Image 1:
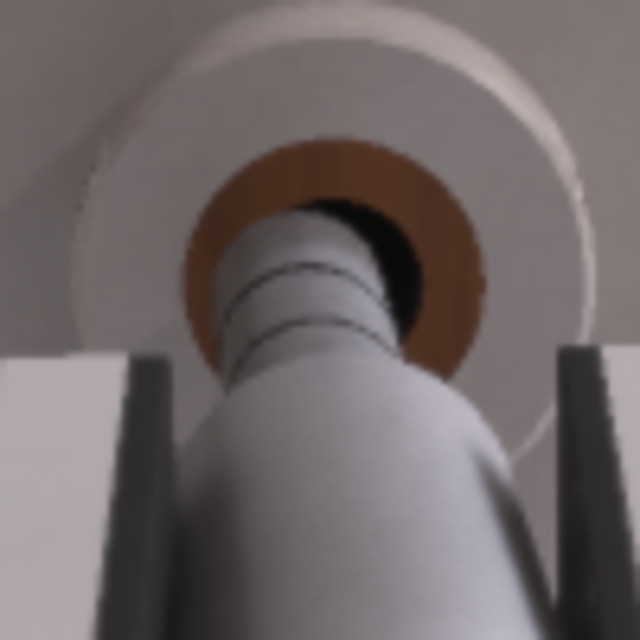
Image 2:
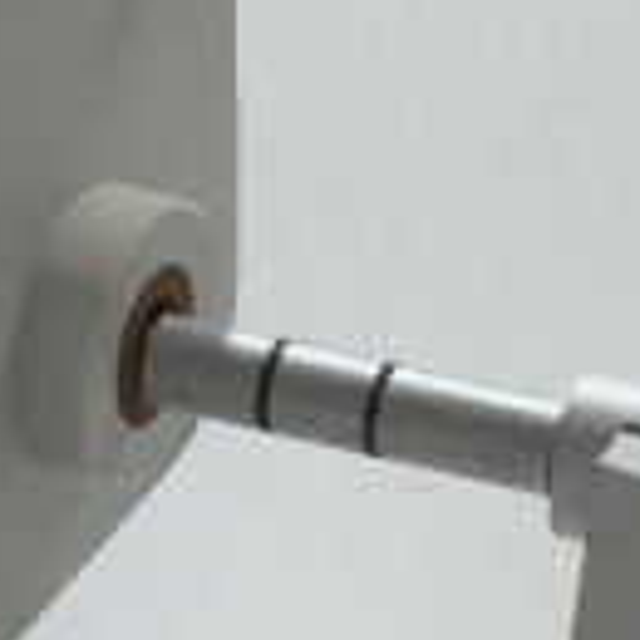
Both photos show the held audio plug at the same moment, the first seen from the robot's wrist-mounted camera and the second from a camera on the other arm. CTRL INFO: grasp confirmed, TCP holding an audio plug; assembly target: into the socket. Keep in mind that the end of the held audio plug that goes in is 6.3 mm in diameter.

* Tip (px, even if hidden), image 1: [295, 288]
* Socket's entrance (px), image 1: [333, 286]
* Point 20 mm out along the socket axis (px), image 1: [333, 432]
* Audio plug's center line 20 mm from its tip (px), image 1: [323, 434]
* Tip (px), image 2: [148, 356]
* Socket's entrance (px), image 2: [155, 345]
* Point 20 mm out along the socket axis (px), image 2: [428, 416]
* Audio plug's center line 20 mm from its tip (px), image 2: [429, 420]
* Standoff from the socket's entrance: 0 mm
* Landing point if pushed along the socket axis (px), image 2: [145, 356]
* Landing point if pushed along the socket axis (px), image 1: [295, 287]

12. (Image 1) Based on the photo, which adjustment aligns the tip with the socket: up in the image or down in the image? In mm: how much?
0 mm

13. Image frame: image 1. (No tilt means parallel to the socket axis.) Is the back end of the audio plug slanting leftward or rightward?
It slants rightward.

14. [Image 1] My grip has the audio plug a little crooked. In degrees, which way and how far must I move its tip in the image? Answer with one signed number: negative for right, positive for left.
-3°

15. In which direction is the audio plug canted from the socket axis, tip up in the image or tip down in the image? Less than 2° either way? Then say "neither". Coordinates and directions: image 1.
neither

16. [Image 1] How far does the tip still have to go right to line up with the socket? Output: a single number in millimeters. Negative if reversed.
+1

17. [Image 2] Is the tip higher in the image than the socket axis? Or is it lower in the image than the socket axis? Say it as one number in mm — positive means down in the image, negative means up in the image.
+1

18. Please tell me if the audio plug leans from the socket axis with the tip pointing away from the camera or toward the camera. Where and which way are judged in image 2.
Toward

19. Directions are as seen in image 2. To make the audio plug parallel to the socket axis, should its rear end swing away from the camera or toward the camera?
Toward
